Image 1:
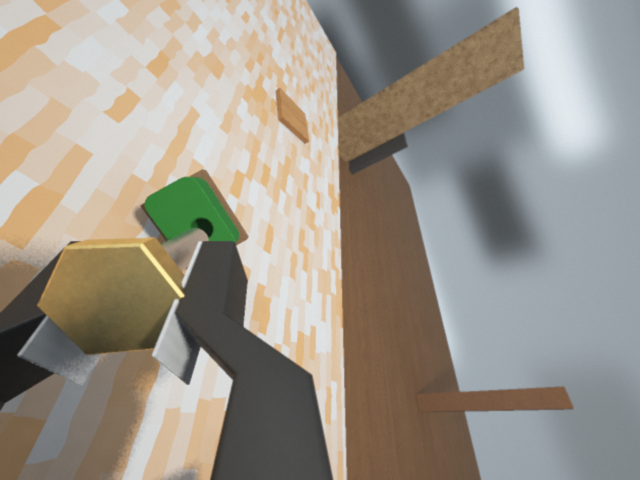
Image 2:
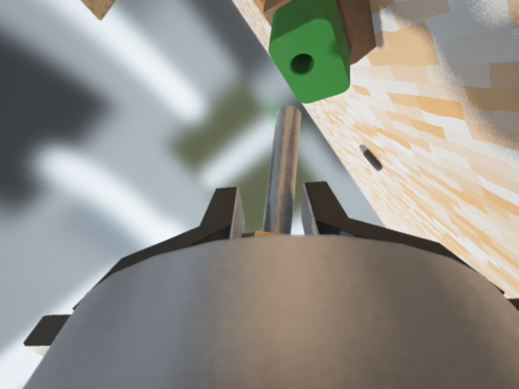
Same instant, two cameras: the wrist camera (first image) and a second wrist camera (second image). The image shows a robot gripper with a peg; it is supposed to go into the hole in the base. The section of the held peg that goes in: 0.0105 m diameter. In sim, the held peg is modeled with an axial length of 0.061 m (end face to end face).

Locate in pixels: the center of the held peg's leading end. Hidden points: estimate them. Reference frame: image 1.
(195, 240)
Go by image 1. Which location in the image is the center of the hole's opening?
(201, 229)
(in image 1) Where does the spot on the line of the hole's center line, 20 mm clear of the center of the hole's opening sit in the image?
(189, 236)
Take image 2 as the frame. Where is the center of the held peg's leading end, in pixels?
(288, 112)
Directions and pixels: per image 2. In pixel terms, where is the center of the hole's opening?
(302, 65)
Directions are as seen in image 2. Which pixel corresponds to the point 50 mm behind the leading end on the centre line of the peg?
(277, 227)
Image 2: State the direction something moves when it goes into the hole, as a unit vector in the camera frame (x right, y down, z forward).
[0.12, -0.95, 0.30]
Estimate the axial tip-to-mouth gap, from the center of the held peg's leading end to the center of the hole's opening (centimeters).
2.67 cm
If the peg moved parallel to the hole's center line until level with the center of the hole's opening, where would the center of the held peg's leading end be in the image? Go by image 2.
(293, 64)
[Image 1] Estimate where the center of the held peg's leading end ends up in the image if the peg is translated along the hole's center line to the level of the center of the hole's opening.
(210, 229)
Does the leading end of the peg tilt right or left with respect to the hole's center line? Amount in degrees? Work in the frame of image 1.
0°
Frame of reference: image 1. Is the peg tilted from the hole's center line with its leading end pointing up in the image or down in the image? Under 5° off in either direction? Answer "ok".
ok
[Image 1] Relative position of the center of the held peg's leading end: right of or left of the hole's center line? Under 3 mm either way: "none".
right
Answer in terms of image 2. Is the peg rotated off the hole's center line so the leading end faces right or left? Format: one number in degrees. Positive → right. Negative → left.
0
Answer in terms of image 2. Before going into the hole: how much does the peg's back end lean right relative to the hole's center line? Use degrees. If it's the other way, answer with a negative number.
0
